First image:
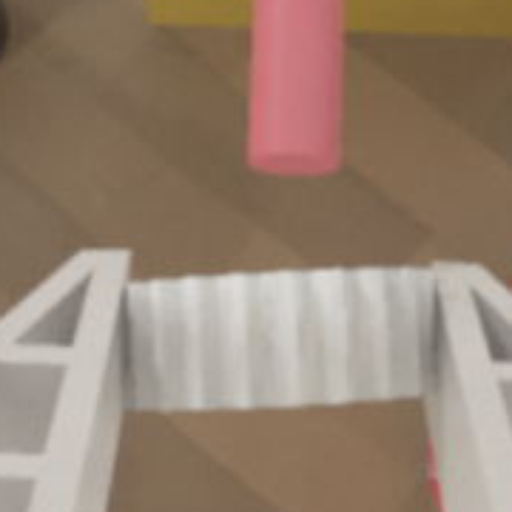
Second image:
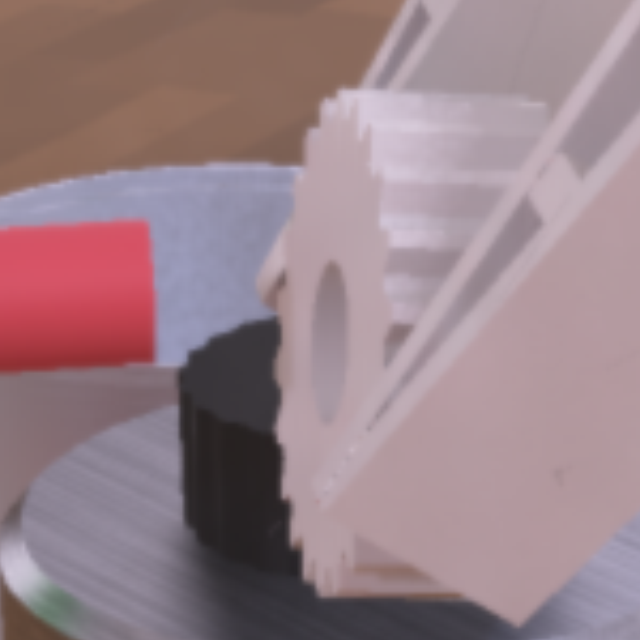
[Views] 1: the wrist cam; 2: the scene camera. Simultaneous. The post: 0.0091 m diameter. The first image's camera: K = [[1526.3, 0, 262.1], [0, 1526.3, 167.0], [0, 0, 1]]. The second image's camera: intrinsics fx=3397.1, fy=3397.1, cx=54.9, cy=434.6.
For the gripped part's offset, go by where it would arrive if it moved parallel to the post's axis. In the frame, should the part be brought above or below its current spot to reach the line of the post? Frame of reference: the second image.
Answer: Above

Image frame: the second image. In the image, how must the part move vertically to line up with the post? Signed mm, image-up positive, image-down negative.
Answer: +4 mm

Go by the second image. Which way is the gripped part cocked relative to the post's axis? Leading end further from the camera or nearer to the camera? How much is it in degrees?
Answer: 7° nearer

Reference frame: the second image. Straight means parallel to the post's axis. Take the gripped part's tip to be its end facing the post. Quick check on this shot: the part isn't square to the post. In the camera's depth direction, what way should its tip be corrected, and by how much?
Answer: Away from the camera, 7°

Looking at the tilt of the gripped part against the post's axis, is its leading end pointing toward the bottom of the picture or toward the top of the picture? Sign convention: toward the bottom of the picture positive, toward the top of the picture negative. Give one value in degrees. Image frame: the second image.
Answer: -5

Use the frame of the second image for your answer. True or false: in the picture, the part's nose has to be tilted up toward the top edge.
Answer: False
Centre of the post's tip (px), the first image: [294, 164]
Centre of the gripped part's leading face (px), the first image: [275, 278]
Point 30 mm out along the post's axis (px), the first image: [284, 471]
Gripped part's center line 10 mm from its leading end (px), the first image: [281, 379]
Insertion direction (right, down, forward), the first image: [0.03, -0.97, 0.24]
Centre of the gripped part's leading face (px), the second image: [329, 343]
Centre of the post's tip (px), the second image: [151, 291]
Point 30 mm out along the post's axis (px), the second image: [629, 261]
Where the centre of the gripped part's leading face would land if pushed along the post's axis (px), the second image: [154, 354]
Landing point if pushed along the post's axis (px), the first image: [279, 172]

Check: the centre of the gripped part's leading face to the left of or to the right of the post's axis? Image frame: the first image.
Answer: Left

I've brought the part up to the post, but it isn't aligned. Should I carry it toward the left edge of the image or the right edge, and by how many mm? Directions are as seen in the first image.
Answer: The right edge, 1 mm
